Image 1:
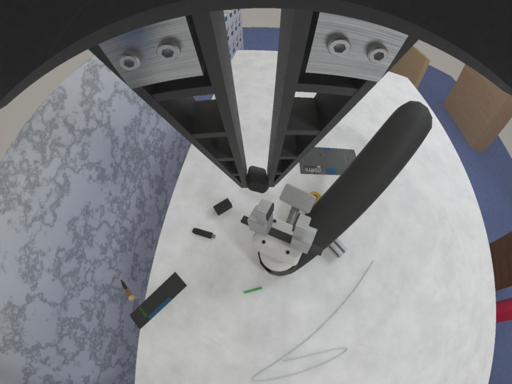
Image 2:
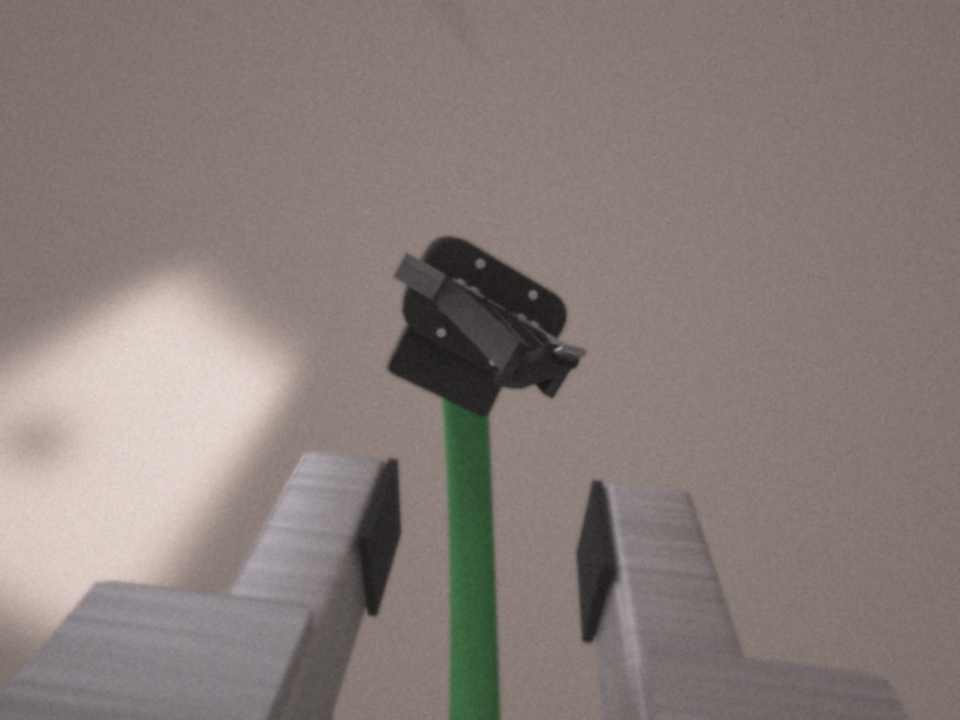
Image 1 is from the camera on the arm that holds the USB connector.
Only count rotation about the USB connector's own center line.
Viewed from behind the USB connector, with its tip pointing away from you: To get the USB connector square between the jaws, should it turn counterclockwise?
Yes
